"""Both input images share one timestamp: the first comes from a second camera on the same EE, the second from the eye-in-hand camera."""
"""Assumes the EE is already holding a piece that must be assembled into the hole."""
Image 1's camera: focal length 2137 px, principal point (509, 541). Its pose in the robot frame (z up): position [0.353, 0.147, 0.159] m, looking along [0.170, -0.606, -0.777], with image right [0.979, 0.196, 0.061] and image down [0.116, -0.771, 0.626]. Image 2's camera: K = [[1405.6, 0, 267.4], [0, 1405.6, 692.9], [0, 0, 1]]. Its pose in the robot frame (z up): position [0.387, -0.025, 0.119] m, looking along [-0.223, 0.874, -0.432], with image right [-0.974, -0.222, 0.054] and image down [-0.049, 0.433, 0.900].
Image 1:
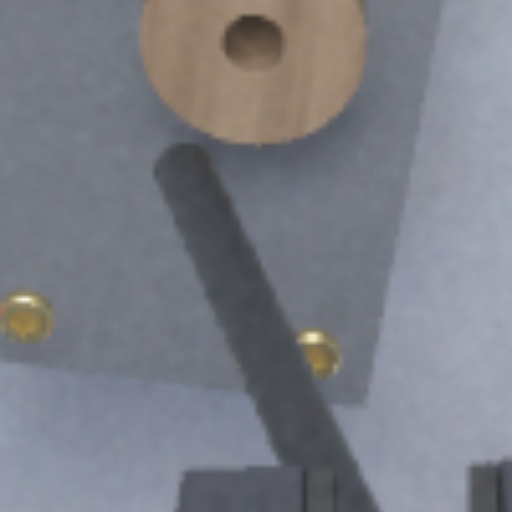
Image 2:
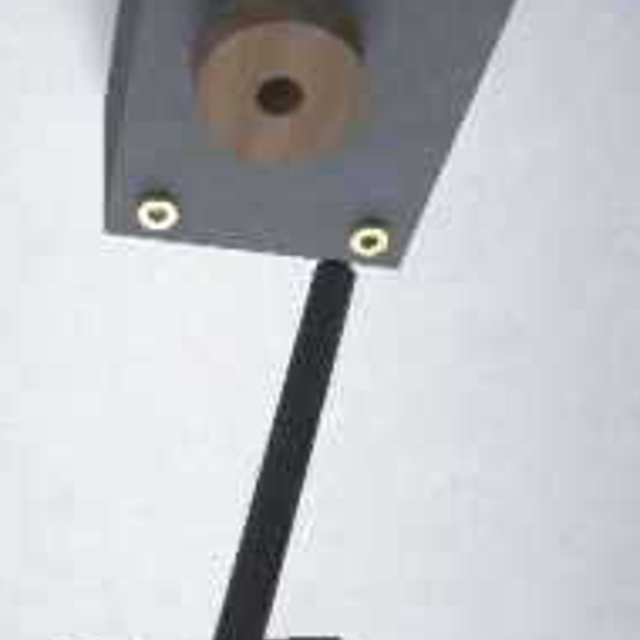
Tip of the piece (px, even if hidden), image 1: (181, 166)
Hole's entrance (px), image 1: (253, 43)
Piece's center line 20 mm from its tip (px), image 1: (251, 317)
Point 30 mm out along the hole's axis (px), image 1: (239, 243)
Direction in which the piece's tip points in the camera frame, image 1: [-0.33, -0.60, 0.73]
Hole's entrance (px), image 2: (280, 97)
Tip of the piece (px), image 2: (336, 270)
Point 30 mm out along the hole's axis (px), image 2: (299, 332)
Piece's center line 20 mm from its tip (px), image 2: (292, 436)
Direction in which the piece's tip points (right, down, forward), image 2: [0.22, -0.87, 0.44]
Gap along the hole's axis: 22 mm
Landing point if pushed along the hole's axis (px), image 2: (320, 106)
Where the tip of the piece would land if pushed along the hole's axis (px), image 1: (198, 29)
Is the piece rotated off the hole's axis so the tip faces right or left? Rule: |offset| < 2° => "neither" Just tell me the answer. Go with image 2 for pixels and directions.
Right
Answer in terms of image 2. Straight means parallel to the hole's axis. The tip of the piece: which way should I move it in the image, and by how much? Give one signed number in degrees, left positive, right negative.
15°
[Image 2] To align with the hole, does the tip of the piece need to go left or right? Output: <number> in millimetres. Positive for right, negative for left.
-4
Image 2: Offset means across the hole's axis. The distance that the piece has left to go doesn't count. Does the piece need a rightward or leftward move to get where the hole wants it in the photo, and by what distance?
Leftward, 4 mm
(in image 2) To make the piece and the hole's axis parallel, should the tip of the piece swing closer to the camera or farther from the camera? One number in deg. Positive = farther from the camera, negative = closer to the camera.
-3
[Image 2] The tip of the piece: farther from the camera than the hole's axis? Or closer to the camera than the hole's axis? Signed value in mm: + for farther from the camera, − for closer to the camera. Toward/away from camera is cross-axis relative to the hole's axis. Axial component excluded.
2
